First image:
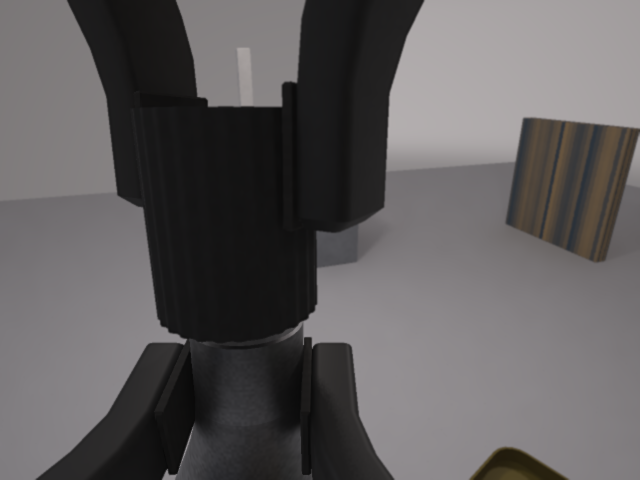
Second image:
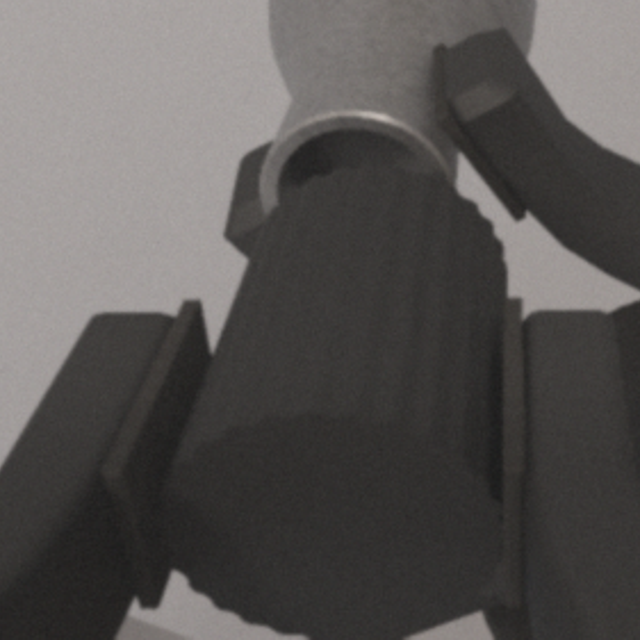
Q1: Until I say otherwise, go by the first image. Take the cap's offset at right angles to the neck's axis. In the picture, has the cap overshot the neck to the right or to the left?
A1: It has overshot to the left.
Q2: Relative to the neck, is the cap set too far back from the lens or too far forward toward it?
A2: Too far forward toward the lens, 5.8 mm.
